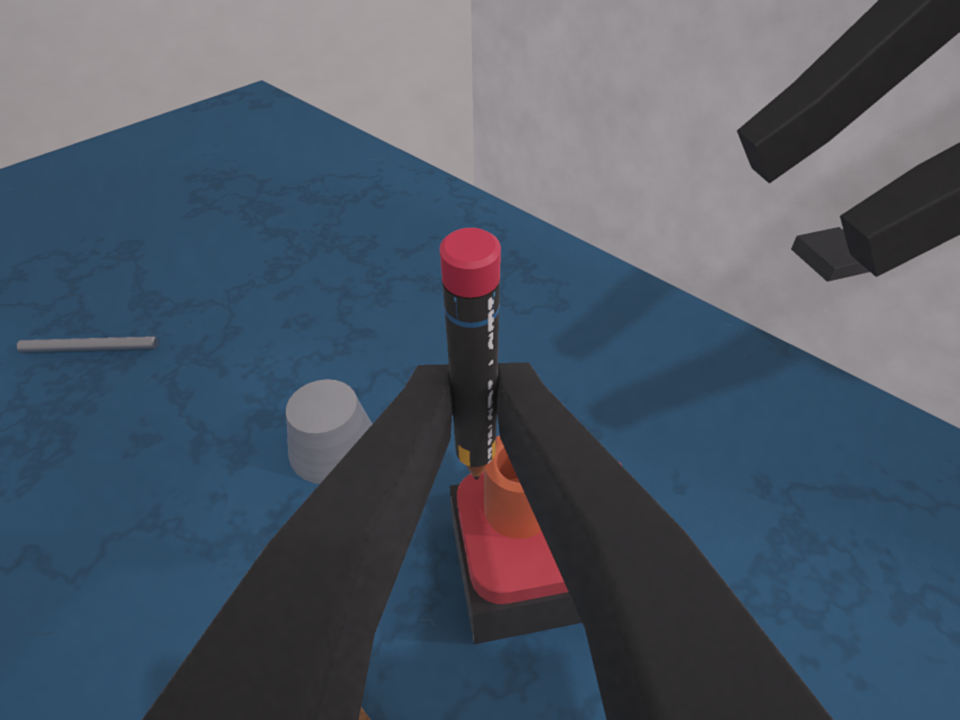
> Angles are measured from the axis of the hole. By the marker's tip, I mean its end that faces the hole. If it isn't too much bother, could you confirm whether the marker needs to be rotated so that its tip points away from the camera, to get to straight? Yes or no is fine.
No

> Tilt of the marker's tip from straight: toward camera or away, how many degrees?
Away, 5.4°

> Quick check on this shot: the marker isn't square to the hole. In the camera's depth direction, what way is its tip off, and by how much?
Away from the camera, 5.4°

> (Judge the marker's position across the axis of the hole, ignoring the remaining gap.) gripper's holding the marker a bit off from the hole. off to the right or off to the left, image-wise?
to the left

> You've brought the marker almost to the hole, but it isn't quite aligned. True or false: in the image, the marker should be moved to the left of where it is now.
False

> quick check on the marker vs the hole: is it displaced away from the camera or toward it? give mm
toward the camera, 11 mm
